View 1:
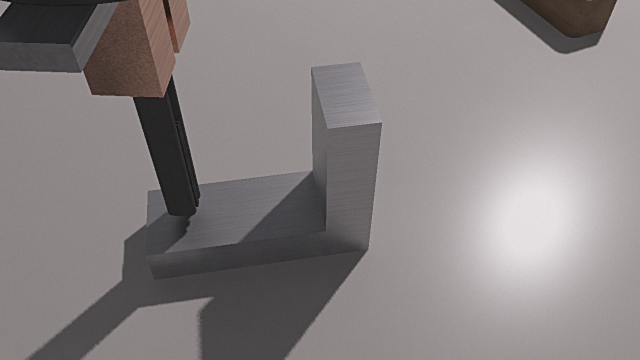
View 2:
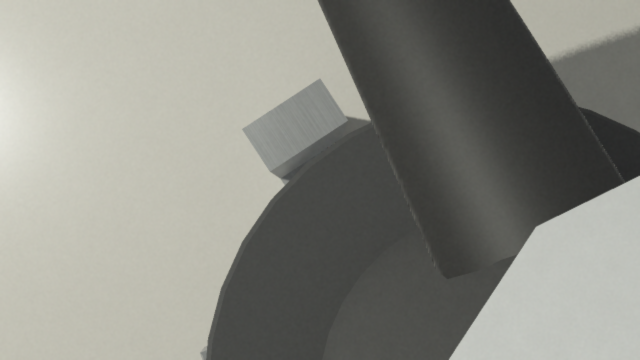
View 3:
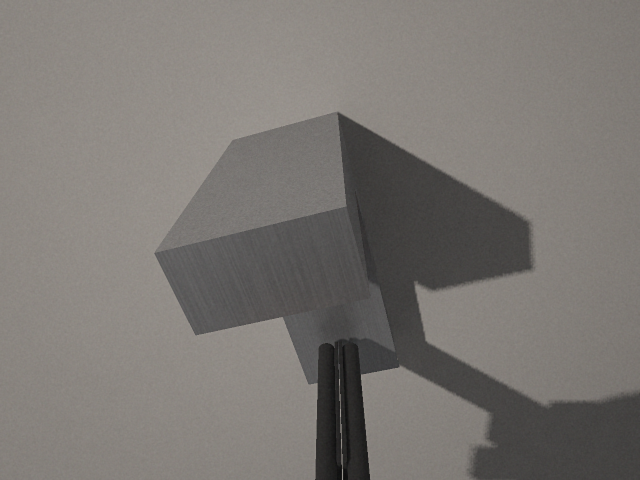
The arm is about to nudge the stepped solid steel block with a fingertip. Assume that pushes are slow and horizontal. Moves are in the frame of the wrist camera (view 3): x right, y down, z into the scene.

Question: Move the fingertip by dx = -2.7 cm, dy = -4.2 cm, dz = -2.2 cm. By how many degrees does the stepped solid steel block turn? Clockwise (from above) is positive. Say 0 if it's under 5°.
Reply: 12

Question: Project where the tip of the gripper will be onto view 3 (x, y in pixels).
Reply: [232, 203]

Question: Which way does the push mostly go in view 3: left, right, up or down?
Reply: up

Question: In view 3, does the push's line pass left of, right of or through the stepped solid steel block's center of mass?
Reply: Left of it
